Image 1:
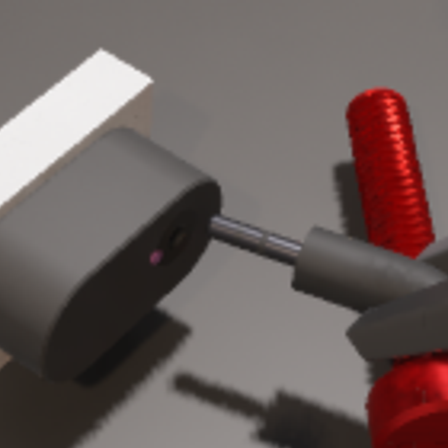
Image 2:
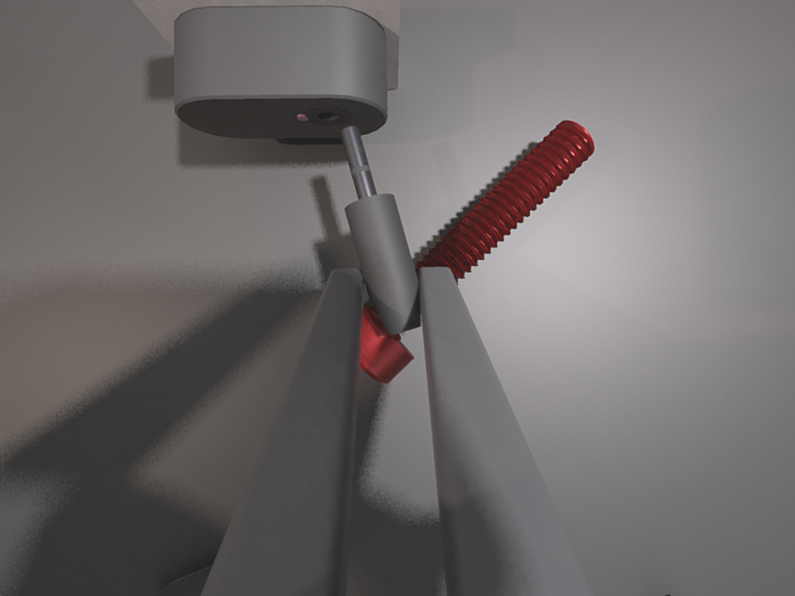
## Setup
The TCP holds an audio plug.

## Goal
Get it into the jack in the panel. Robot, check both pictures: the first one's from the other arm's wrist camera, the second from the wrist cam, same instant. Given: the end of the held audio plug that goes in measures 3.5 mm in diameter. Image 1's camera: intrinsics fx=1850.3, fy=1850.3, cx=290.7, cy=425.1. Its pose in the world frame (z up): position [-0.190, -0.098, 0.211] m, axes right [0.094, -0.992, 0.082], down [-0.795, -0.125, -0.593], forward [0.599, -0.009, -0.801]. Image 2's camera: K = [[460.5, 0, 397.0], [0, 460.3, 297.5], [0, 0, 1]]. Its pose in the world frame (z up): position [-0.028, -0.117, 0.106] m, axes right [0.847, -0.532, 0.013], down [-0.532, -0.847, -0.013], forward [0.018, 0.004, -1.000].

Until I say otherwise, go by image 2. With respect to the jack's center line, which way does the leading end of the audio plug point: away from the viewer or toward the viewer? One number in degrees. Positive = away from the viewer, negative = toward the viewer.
2

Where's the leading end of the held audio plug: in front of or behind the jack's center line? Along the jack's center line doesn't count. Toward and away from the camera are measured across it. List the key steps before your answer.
Image 2: leading end at (348, 128), jack at (328, 116)
Image 1: leading end at (209, 224), jack at (176, 237)
Let g be the gap along the axis, d the offset away from image 2's camera, and s the offset to the right in image 2
s ≈ 3.6 mm
In image 2 it looks 1.9 mm out along the axis: 0.93 g + 0.38 d - 0.01 s = 1.9
In image 1 it looks -3.9 mm across the axis (down is positive): 0.67 d - 0.74 s = -3.9
Solving: g = 2.8 mm, d = -1.8 mm
Answer: in front

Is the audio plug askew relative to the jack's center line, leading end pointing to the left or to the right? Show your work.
Leading end at (348, 128)
30 mm back along its center line: (393, 289)
If it were straight, that would be at (351, 295)
The difference has a component of 42.1 px to the right
At about 5.61 px/mm, that's 42.1 / 5.61 = 7.5 mm
Its rear end leans asin(7.5 / 30) = 14° that way, so its leading end points to the left
Answer: left

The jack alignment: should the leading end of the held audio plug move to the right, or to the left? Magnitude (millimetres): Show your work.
Leading end at (348, 128), jack at (328, 116)
Gap along the axis ≈ 2.8 mm
Pushed straight in, it lands at (348, 112)
Its miss has a component of 20.1 px to the right
Scale that way ≈ 5.57 px/mm
Offset = 20.1 / 5.57 = 3.6 mm
Answer: left, 3.6 mm
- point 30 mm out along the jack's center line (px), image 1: (353, 348)
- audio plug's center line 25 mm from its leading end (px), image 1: (380, 283)
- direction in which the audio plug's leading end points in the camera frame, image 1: [-0.93, -0.34, 0.17]
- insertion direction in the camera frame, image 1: [-0.80, -0.52, 0.30]
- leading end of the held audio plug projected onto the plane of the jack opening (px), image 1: (193, 214)

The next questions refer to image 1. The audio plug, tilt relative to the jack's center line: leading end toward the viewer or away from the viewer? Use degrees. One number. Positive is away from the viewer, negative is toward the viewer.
-8
